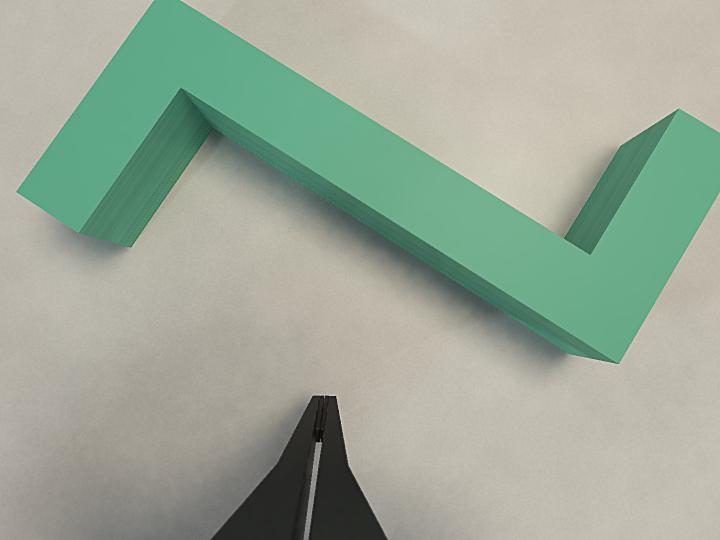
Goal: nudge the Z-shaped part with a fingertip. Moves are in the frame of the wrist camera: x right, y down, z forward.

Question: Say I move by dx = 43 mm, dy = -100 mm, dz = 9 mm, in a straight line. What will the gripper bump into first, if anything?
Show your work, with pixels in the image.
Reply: Path of the gripper's tip: [324, 401] to [460, 82]
Height above the table: 13 mm to 13 mm
After 52 mm, a finger hits the Z-shaped part at [402, 237].
Answer: The Z-shaped part

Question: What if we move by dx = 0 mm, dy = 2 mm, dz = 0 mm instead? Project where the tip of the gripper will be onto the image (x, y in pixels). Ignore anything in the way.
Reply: [324, 407]

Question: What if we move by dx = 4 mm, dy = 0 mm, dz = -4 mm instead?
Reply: [337, 405]
